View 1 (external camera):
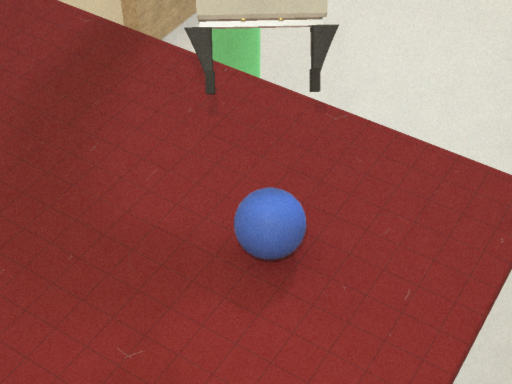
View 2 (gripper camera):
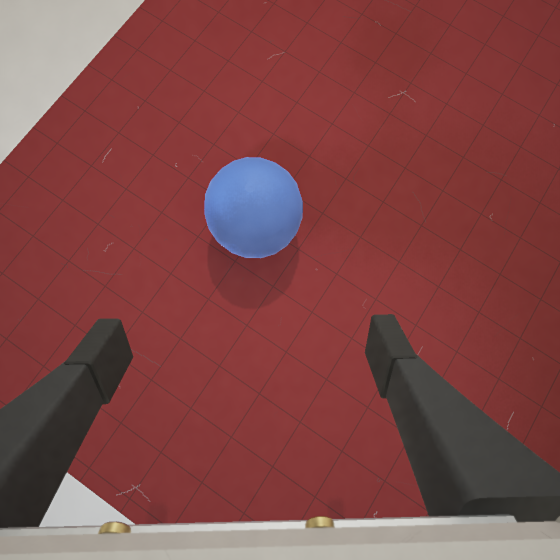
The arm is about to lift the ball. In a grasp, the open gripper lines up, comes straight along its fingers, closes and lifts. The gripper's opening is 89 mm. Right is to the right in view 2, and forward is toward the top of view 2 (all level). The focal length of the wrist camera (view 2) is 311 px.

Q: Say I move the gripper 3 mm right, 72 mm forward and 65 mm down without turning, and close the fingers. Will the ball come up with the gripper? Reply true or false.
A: false

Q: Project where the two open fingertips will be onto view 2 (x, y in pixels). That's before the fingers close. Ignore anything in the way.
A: (192, 215) and (337, 213)

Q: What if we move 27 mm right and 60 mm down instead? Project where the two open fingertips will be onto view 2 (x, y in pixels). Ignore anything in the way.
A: (225, 335) and (383, 332)

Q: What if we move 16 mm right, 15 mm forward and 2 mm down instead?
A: (176, 299) and (406, 296)

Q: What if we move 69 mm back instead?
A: (112, 547) and (376, 540)

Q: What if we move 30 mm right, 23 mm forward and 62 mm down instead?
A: (232, 294) and (385, 292)
